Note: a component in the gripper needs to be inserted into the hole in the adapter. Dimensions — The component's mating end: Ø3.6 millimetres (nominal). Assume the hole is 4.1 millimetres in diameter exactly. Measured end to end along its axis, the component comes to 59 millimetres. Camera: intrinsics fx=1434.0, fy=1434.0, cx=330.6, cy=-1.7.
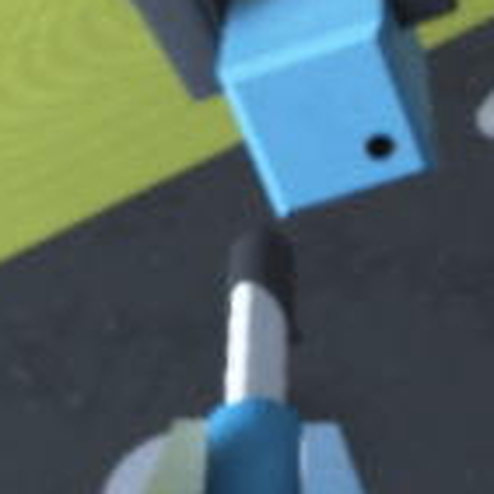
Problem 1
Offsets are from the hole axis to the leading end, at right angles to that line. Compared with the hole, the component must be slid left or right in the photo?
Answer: Right
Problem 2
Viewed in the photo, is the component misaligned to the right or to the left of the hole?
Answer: Left
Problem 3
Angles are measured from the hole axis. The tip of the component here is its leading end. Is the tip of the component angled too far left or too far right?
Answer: Too far left
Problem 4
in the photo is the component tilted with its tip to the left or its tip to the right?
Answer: left
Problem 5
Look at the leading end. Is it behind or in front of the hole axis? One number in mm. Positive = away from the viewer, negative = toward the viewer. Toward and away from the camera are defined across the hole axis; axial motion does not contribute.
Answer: 5.0
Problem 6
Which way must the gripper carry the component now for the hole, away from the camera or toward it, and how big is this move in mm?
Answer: Toward the camera, 5.0 mm.
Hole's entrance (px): [380, 147]
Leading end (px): [263, 236]
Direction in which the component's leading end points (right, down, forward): [-0.02, -0.37, 0.93]
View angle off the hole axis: 28°
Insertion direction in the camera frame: [0.01, -0.38, 0.93]
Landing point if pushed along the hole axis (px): [269, 176]
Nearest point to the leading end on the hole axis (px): [383, 205]
